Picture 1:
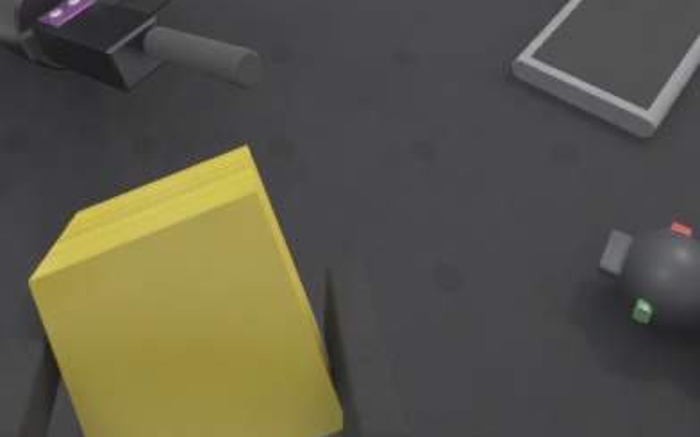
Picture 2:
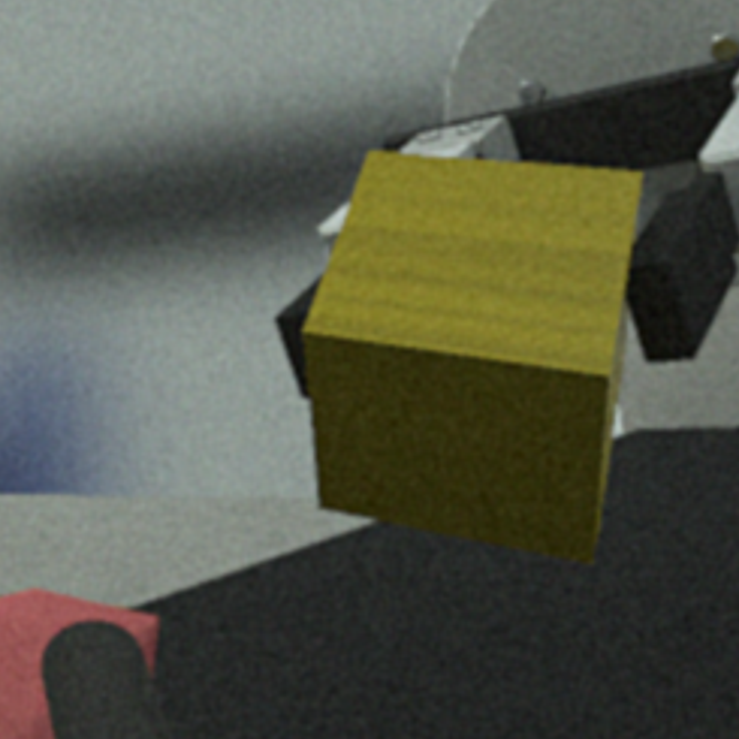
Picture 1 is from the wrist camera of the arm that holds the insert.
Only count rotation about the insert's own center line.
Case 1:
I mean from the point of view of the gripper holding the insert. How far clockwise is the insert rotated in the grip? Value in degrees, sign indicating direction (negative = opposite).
-21
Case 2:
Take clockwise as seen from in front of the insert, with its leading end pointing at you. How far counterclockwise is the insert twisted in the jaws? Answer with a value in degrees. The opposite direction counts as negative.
-21
